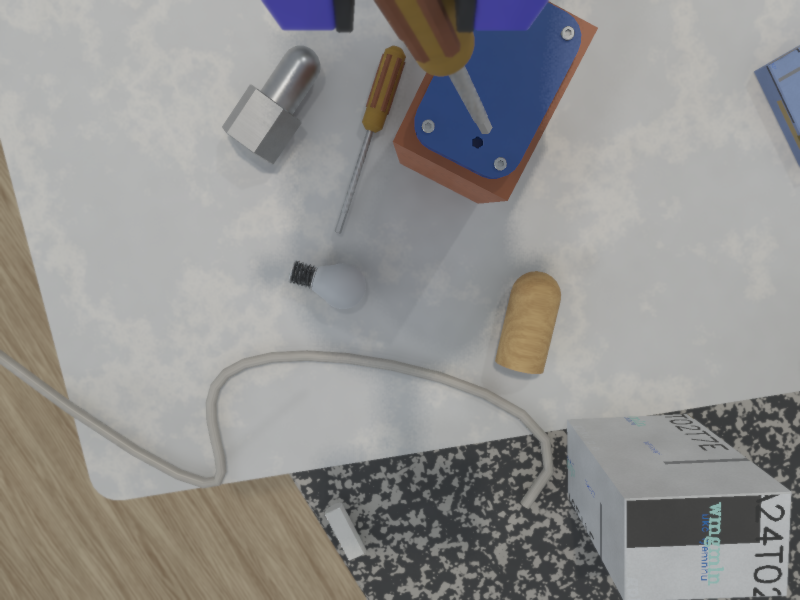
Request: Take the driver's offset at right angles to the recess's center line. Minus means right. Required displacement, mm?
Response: -2 mm
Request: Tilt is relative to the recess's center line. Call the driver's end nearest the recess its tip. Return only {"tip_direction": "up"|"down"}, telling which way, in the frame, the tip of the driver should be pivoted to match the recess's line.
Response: {"tip_direction": "up"}
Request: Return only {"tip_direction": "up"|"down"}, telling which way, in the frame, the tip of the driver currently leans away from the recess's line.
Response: {"tip_direction": "down"}
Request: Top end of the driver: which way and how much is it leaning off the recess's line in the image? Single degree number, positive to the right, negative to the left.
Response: -14°
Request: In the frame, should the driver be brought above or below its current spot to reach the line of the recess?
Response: Above
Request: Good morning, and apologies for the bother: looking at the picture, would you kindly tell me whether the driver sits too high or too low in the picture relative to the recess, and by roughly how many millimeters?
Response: Too low, by 1 mm
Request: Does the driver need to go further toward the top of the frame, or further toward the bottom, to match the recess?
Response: Further toward the top
